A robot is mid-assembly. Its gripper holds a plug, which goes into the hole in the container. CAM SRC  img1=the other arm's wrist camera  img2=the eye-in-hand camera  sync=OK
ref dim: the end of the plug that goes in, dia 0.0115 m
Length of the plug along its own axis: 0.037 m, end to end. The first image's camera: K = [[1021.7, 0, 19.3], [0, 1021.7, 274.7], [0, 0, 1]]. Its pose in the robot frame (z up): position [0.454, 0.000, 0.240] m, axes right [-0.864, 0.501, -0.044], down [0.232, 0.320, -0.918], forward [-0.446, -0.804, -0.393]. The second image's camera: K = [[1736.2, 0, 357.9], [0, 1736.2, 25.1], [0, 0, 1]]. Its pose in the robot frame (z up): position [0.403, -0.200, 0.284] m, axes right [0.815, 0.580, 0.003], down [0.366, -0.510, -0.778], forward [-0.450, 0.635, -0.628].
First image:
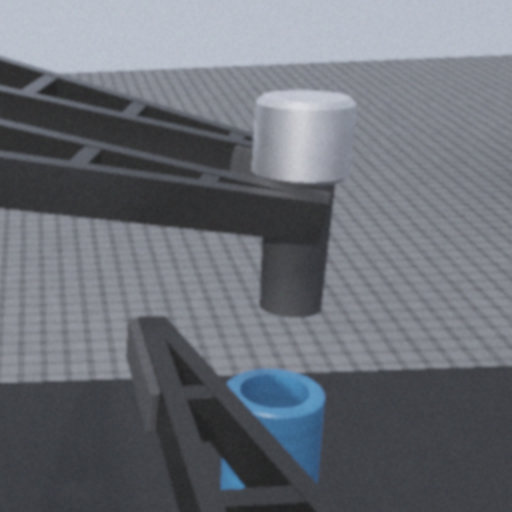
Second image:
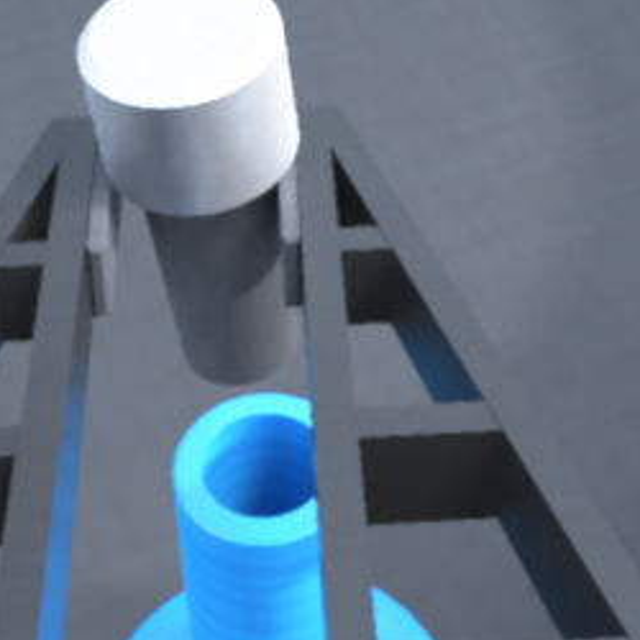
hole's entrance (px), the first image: (274, 390)
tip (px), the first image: (290, 307)
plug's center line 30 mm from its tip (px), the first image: (302, 139)
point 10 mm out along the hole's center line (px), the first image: (277, 342)
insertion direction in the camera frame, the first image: [0.04, 0.92, 0.39]
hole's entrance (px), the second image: (264, 464)
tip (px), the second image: (240, 339)
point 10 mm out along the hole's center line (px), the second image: (261, 397)
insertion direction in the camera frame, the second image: [0.00, 0.78, 0.63]
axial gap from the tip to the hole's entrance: 16.4 mm
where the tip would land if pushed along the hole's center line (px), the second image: (247, 451)
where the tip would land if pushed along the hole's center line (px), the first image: (284, 387)
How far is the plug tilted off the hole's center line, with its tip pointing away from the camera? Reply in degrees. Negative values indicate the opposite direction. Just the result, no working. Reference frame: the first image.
-5
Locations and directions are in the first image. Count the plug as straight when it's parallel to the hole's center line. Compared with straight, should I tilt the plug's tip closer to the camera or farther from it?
Farther from the camera.
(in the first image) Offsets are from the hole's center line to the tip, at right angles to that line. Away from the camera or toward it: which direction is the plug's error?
Away from the camera.
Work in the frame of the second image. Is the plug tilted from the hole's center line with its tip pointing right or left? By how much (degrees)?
right, 5°
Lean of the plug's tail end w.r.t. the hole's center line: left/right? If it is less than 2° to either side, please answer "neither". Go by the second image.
left
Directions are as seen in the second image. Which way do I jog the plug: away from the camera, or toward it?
toward
